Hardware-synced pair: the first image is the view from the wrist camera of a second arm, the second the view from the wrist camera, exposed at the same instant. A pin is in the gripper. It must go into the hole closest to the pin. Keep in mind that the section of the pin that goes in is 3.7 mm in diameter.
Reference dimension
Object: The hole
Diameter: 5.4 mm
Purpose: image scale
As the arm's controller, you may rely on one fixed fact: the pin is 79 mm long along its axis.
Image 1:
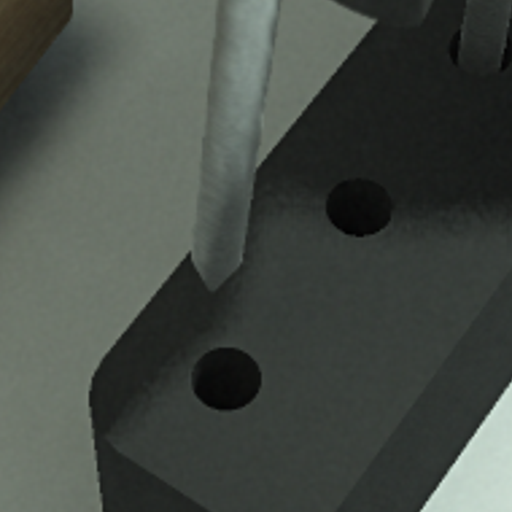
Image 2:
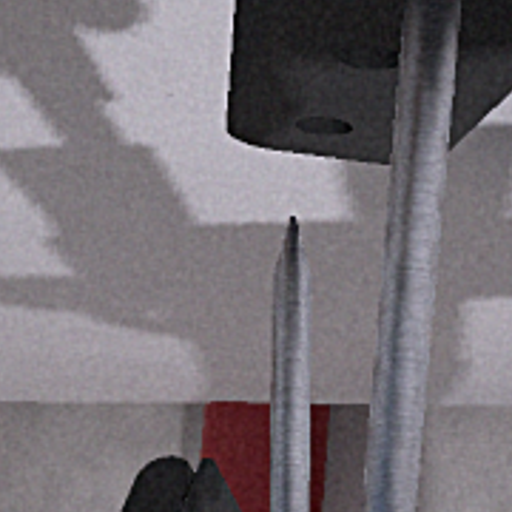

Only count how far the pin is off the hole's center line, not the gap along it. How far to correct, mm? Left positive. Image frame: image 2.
-2.2 mm

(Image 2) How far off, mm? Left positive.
2.2 mm

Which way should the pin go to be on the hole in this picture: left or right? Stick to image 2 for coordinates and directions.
right

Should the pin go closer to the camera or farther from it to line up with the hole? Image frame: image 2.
Farther

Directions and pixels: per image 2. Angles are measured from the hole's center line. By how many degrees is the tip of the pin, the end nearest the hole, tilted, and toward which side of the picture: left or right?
4° to the left

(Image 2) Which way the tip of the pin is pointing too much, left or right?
It points too much to the left.

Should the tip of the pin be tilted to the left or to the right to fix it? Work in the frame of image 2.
The tip should be tilted to the right.
